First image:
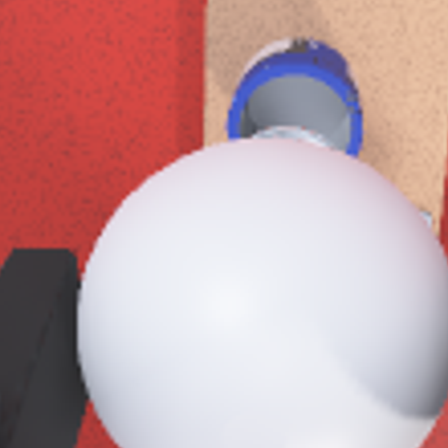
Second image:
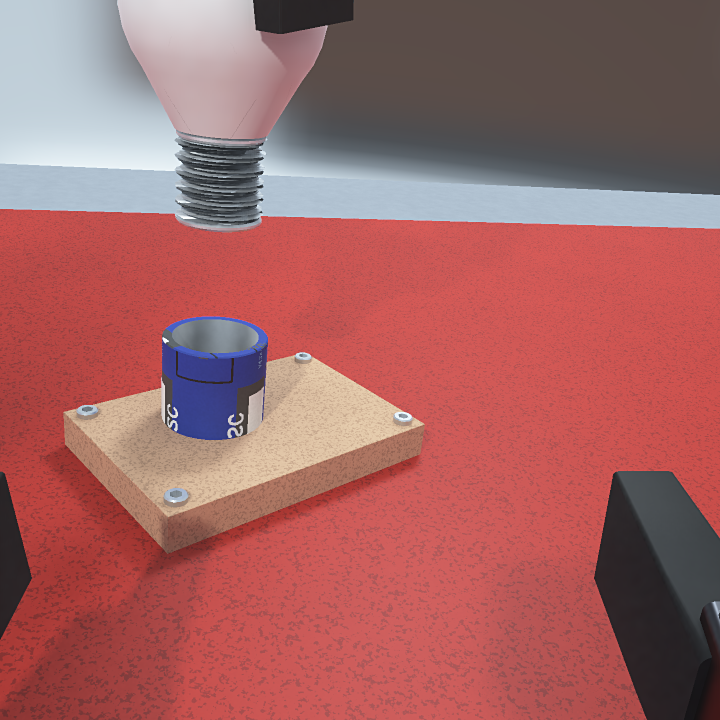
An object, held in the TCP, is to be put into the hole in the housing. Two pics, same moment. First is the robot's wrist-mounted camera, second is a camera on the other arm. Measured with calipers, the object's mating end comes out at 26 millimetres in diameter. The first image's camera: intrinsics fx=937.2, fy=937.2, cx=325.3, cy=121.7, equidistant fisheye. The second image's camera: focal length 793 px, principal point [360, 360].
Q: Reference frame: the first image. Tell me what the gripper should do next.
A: It's lined up and straight, so push it straight in.
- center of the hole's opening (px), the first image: [294, 129]
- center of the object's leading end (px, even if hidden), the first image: [287, 184]
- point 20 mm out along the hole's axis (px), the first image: [292, 157]
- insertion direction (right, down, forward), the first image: [0.00, -0.29, 0.96]
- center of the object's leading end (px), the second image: [218, 221]
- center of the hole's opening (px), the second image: [215, 335]
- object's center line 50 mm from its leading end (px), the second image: [224, 39]
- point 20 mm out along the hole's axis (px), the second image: [217, 274]
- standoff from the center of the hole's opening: 36.5 mm
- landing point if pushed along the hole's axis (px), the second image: [214, 335]
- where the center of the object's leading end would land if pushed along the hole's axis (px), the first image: [293, 129]
